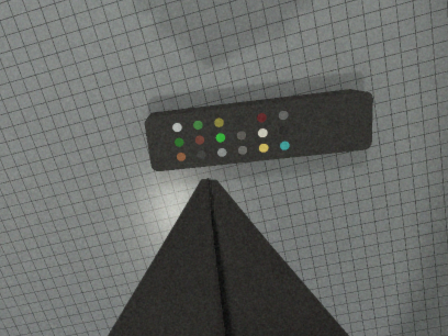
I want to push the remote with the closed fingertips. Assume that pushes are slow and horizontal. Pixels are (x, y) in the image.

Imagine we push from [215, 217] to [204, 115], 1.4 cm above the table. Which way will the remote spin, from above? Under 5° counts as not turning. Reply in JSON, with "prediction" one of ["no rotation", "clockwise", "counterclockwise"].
{"prediction": "clockwise"}
